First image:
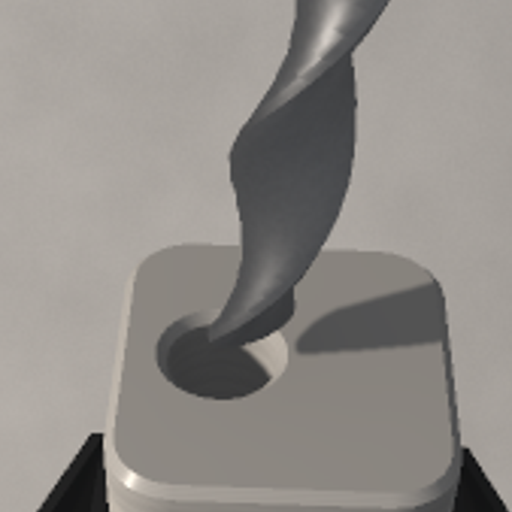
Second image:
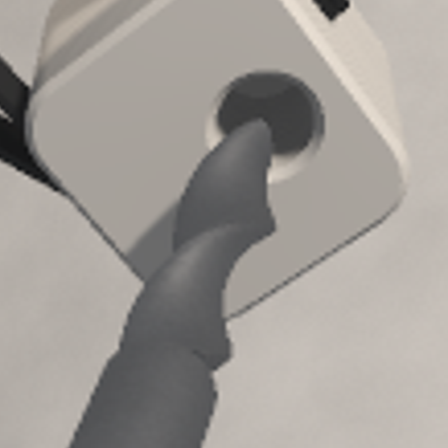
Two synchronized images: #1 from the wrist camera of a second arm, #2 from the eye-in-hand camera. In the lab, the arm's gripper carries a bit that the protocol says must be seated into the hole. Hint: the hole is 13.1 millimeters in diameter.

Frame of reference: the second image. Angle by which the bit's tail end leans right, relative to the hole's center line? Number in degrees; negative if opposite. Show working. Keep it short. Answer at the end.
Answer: Leading end at (249, 162)
50 mm back along its center line: (173, 354)
If it were straight, that would be at (255, 359)
The difference has a component of 81.8 px left
At about 9.23 px/mm, that's 81.8 / 9.23 = 8.9 mm
Its tail end leans asin(8.9 / 50) = 10° that way, so its leading end points right
Answer: -10
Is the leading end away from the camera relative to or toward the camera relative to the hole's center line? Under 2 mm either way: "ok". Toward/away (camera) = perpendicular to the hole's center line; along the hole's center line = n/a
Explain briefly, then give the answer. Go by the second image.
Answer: The second image: leading end at (249, 162), hole at (265, 127)
The first image: leading end at (252, 320), hole at (222, 352)
Let g be the gap along the axis, d the offset away from the second image's camera, and s the offset to the right in the second image
s ≈ -2.2 mm
In the second image it looks 4.2 mm out along the axis: 0.4 g + 0.92 d + 0.01 s = 4.2
In the first image it looks 3.7 mm out along the axis: 0.73 g + 0.55 d + 0.4 s = 3.7
Solving: g = 4.2 mm, d = 2.8 mm
Answer: Away
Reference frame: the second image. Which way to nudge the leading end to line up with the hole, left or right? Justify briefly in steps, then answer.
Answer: Leading end at (249, 162), hole at (265, 127)
Gap along the axis ≈ 4.2 mm
Pushed straight in, it lands at (248, 148)
Its miss has a component of 17.1 px left
Scale that way ≈ 7.64 px/mm
Offset = 17.1 / 7.64 = 2.2 mm
Answer: Right
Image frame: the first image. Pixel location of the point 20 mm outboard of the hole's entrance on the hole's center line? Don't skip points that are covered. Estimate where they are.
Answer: (223, 213)
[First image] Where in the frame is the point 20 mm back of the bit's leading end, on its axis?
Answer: (283, 192)
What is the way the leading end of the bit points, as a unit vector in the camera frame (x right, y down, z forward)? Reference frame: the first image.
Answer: [-0.18, 0.57, 0.80]
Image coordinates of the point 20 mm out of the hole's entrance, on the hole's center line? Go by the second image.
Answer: (268, 195)
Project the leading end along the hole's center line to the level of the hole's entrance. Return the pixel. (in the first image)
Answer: (251, 347)
